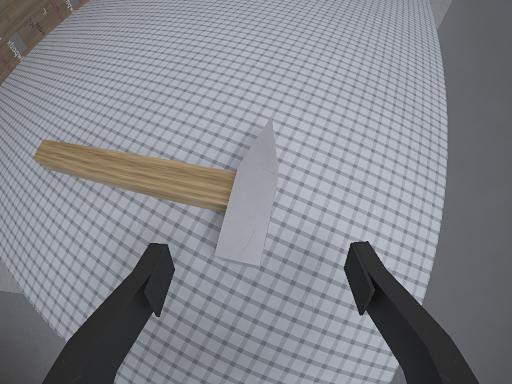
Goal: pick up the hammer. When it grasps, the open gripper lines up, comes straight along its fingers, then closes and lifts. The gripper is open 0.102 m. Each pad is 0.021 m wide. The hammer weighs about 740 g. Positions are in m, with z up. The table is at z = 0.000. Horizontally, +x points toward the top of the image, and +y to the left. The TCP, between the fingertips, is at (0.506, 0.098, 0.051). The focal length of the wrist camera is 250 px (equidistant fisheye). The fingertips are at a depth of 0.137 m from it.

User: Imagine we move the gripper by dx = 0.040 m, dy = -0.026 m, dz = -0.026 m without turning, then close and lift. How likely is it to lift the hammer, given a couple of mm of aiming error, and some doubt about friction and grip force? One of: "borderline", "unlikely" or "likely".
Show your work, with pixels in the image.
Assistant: Open fingertips: (223, 206) and (362, 204)
Their height above the table: 0.025 m
Way in: a finger hits the hammer at (220, 234).
Answer: unlikely

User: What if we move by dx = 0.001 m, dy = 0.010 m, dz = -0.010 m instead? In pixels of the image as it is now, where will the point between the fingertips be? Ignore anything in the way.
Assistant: (241, 259)

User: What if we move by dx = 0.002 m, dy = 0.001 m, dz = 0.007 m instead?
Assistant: (257, 254)
